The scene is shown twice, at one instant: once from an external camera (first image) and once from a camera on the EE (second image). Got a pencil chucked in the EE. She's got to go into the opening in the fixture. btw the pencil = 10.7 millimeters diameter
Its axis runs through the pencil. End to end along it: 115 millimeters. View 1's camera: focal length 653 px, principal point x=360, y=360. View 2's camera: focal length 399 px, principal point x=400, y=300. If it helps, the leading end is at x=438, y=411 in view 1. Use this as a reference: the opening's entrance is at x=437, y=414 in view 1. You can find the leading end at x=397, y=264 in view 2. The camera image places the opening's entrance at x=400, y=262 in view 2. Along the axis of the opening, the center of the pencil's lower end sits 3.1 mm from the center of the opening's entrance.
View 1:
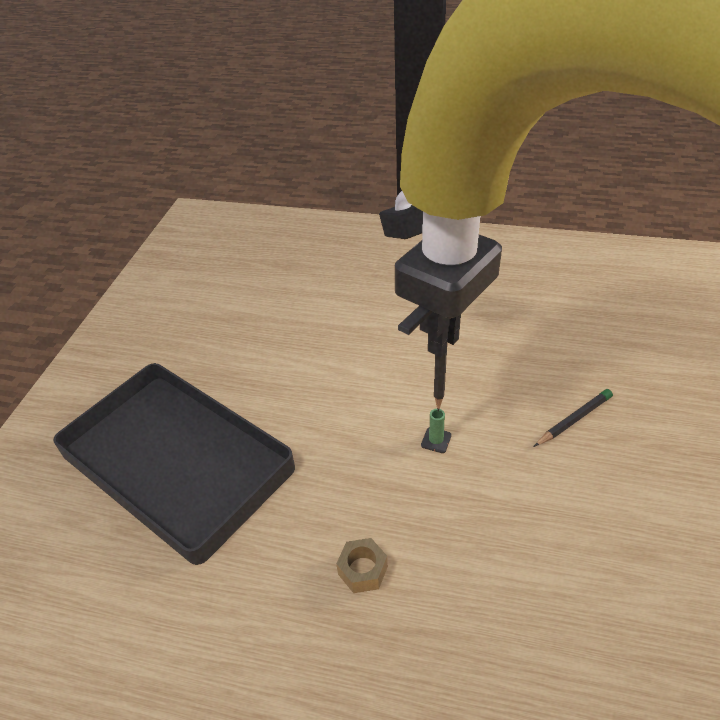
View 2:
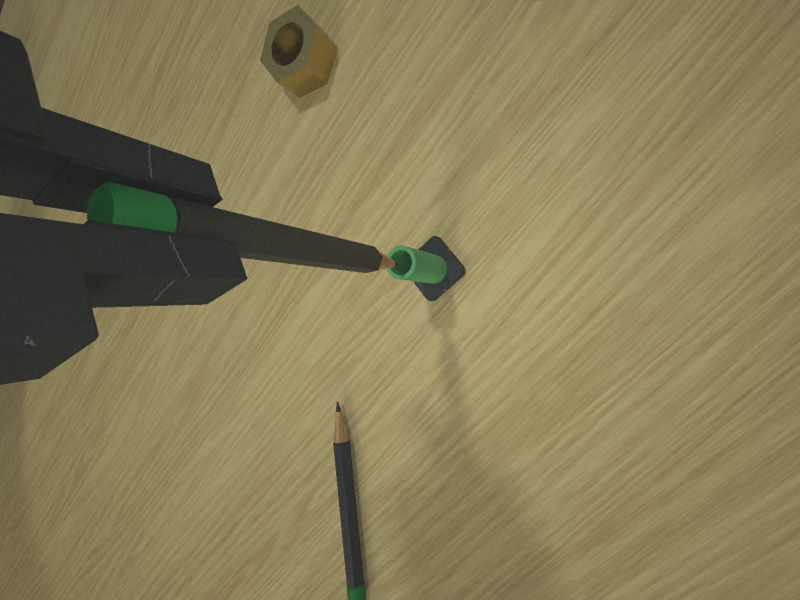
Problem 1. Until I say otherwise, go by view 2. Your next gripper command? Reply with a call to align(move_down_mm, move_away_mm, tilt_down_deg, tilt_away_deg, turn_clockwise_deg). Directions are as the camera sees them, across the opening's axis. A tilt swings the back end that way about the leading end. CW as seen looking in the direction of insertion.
align(-1.2, 0.8, 0, 0, 0)
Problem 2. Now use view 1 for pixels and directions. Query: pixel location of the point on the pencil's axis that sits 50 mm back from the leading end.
x=439, y=376
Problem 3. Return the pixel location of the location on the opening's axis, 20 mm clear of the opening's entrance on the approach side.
x=438, y=400
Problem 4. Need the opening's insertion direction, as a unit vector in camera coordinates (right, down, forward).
[0.06, 0.70, 0.71]
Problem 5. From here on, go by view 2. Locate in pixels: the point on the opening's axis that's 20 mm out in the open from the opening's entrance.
x=377, y=257
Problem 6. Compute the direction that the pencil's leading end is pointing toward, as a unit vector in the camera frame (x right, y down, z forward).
[0.45, 0.00, 0.89]
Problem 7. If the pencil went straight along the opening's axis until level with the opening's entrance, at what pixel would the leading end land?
x=401, y=265
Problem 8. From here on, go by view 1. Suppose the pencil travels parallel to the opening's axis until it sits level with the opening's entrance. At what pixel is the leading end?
x=438, y=413
